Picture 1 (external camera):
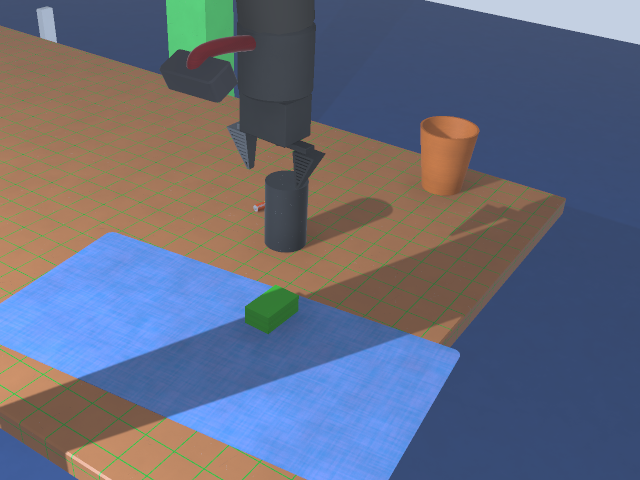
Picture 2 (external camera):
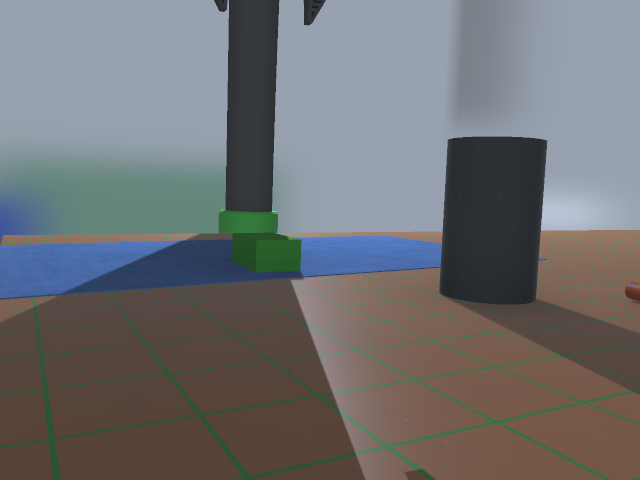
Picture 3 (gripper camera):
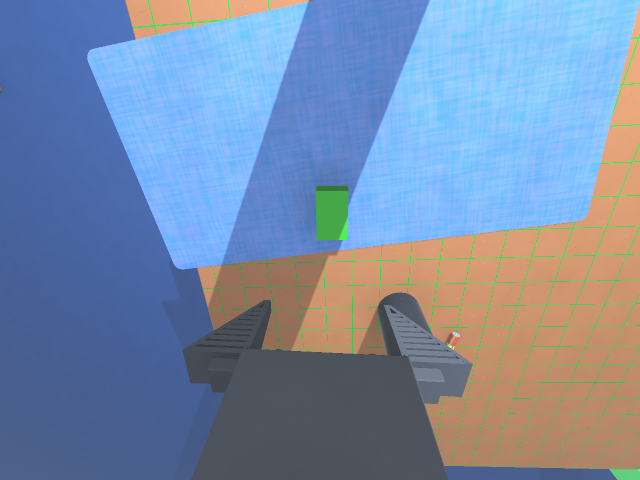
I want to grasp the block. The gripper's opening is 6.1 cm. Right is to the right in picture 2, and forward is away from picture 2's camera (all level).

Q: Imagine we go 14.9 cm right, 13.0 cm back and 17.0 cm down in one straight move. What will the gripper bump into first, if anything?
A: The plastic cylinder
